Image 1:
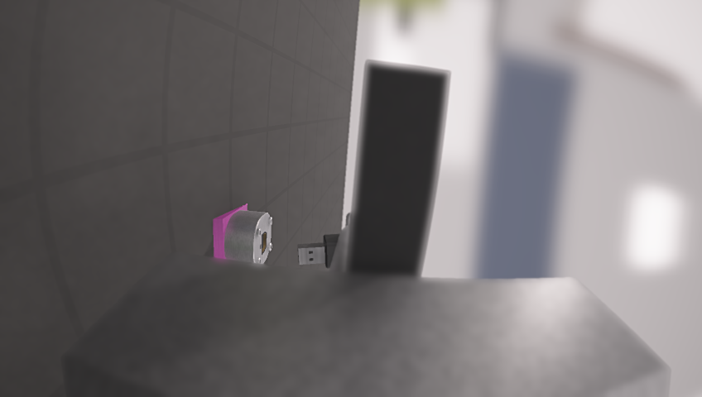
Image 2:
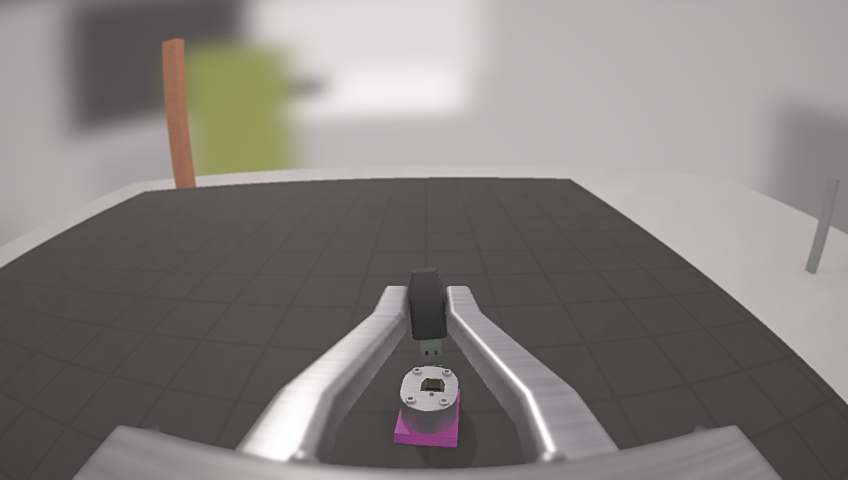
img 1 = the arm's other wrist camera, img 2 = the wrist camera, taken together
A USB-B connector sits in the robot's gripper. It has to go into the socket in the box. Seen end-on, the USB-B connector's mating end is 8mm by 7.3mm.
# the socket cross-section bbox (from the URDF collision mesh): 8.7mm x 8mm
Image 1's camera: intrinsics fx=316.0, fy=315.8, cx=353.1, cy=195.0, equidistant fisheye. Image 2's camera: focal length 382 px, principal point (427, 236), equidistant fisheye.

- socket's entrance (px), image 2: (433, 384)
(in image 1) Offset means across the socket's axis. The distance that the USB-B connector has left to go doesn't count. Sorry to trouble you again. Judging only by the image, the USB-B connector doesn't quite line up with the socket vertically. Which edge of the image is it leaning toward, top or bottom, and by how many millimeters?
Bottom, 3.4 mm
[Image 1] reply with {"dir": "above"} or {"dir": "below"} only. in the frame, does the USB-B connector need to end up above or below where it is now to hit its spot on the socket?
{"dir": "above"}
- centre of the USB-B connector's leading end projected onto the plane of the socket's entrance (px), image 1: (259, 248)
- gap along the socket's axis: 18.1 mm
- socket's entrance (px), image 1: (264, 242)
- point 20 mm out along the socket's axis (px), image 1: (304, 246)
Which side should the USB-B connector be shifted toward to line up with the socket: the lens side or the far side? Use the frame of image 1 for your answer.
the far side
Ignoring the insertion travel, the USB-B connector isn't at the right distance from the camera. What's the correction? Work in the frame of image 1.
Move it farther from the camera.
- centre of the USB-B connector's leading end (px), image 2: (432, 362)
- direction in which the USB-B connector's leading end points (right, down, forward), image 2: [0.08, 0.99, 0.09]
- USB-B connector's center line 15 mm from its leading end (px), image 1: (331, 251)
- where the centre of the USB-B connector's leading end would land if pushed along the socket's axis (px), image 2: (432, 397)
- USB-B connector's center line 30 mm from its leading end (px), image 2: (426, 289)
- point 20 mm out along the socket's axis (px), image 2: (433, 347)
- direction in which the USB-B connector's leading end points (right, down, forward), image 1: [-0.98, 0.05, -0.17]
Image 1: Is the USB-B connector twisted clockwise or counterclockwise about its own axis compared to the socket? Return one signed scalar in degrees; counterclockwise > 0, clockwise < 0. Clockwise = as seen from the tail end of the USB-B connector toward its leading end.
5.8
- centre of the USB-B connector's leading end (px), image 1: (298, 253)
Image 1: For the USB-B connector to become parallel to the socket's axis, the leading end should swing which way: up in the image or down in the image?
up
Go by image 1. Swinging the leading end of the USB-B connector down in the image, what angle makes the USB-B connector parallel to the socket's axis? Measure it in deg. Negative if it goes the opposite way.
-8.9
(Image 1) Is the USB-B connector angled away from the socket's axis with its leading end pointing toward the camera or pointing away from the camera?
toward
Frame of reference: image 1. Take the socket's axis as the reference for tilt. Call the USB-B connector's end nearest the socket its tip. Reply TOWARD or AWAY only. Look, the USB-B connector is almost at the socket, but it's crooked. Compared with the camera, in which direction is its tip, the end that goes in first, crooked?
TOWARD
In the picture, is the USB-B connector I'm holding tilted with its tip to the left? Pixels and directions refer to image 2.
No
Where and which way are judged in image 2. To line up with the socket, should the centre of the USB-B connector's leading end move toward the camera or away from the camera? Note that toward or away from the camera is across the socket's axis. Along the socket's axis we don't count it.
away
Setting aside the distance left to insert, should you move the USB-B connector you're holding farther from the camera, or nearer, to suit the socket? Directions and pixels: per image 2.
Farther
